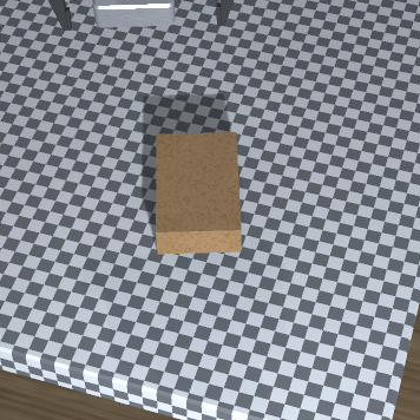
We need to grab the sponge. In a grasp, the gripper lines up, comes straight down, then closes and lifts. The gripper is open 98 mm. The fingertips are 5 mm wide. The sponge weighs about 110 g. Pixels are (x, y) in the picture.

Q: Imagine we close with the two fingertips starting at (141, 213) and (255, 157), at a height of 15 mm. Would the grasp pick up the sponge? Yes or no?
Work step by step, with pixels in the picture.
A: Way in: clear.
The fingers overlap it by 10 mm from their tips.
Width at the pads: 71 mm
Once gripped, the pads press on it about 30° from head-on.
Weight: about 110 g
Center of mass: (197, 191), 3 mm horizontally from the middle of where it's gripped
The pads can hold that.
Answer: Yes
